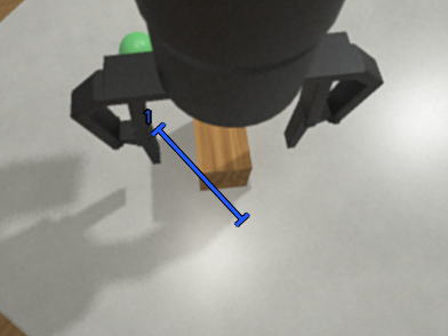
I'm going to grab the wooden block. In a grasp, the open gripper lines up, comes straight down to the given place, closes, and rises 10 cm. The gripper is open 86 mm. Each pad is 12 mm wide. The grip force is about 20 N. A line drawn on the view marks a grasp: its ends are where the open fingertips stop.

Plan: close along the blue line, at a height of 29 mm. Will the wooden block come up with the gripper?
No
